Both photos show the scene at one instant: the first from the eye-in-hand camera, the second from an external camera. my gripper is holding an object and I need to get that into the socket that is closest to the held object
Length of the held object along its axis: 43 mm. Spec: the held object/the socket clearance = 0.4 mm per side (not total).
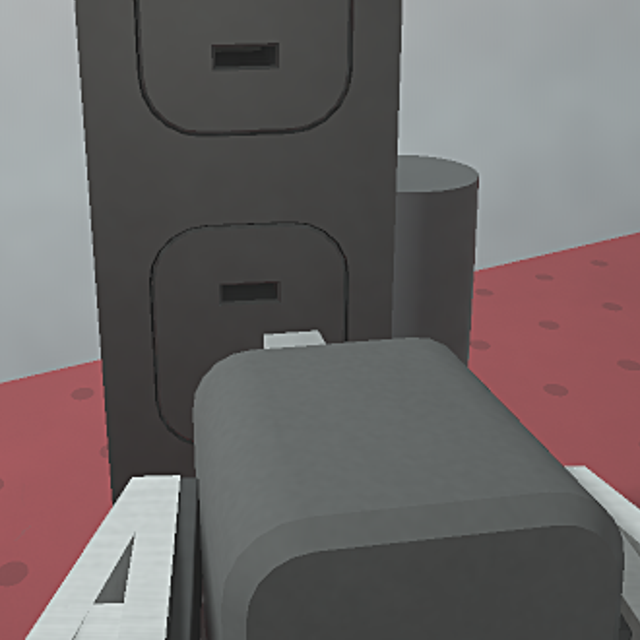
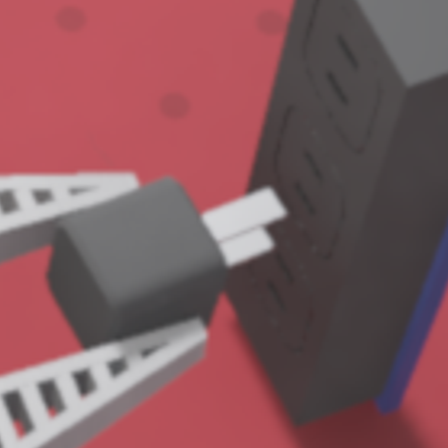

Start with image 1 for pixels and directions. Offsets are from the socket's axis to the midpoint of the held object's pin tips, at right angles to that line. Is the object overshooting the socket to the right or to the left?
right
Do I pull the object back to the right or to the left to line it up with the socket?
left
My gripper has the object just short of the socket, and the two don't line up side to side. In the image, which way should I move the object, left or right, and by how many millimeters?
Left, 3.5 mm
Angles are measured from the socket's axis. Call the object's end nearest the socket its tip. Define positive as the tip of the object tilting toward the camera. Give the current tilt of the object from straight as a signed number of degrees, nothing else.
-2.9
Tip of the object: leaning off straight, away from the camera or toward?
Away
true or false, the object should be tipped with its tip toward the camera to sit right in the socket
true
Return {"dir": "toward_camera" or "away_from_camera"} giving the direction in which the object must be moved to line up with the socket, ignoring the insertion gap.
{"dir": "toward_camera"}
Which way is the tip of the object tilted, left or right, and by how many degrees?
Left, 4.2 degrees
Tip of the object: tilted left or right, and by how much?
Left by 4.2°
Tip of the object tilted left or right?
Left
